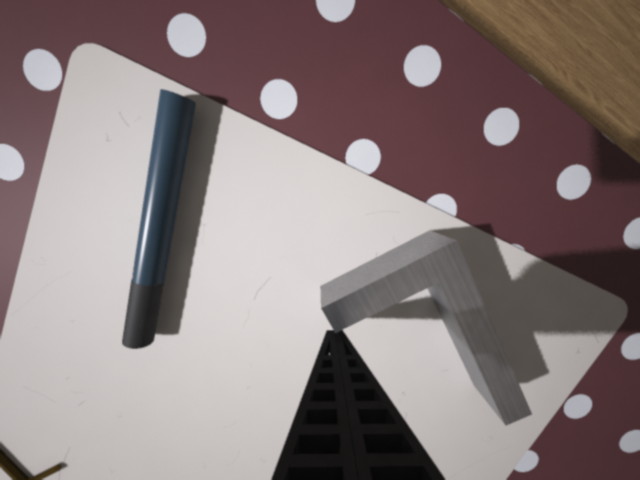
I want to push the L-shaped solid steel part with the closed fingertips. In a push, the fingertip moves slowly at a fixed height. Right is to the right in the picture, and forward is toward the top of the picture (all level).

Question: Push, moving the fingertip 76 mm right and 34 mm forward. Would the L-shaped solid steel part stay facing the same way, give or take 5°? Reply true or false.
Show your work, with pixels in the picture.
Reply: The push goes from (334, 334) to (479, 274).
In the picture, it goes mostly right.
The center of mass is at (435, 311). Projected to the push's height, it's at (440, 316).
The push's line passes above the center of mass.
Pushing right, above the center of mass, turns it clockwise.
Answer: false
